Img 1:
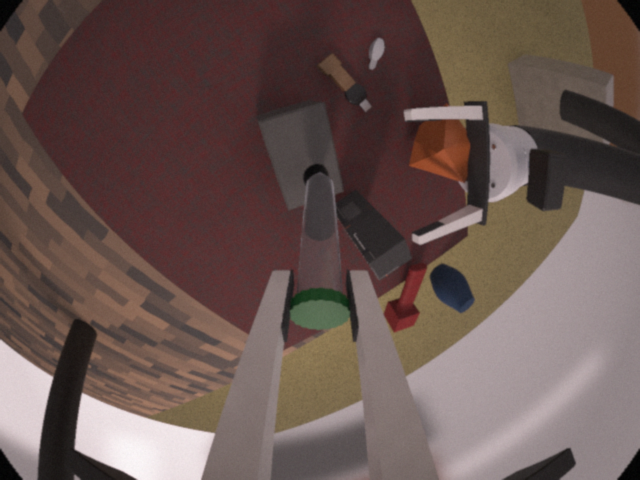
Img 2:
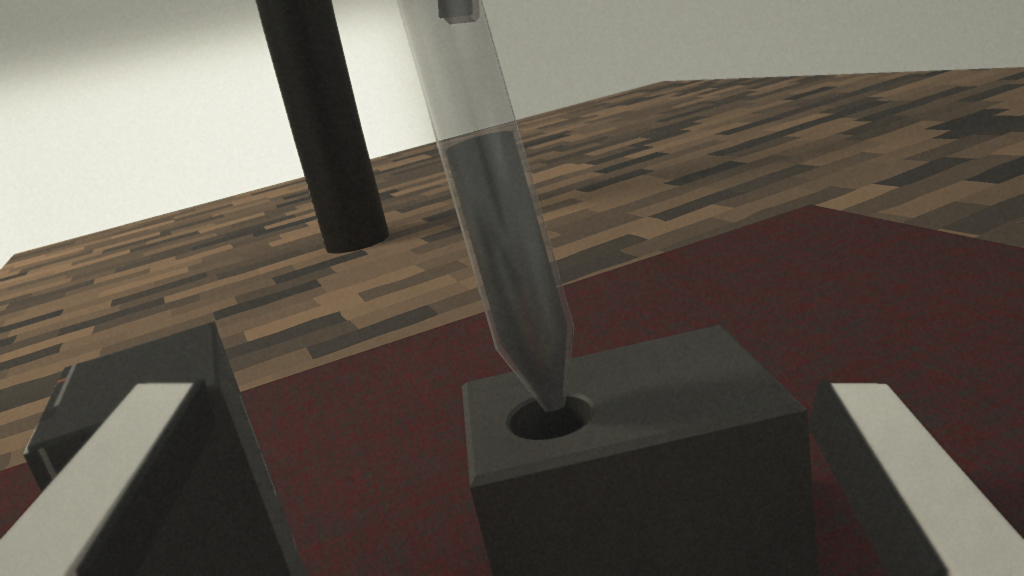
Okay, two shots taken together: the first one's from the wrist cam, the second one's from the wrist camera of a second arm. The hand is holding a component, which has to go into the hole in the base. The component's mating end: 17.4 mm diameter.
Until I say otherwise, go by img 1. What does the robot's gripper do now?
Swing the component's rear end 16 degrees right and 7 degrees up in the image, pivoting on its tip. Move the component 2 mm left and 2 mm down in the image. Then guide it straight in.
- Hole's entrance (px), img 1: [316, 176]
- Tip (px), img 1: [319, 175]
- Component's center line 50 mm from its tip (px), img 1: [319, 219]
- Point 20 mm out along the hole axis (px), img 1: [324, 187]
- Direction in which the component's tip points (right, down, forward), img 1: [0.00, -0.67, 0.74]
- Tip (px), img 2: [554, 408]
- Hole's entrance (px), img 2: [550, 414]
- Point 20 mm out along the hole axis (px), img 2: [533, 331]
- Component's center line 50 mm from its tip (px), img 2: [490, 181]
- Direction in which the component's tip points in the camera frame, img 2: [0.27, 0.96, 0.04]
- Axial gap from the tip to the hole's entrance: 3 mm
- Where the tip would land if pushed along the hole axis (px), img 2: [556, 418]
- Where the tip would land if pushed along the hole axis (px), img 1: [318, 174]
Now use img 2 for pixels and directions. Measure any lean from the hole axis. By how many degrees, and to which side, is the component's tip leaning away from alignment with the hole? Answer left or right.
4 degrees, right
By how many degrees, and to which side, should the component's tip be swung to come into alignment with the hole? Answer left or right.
4 degrees, left
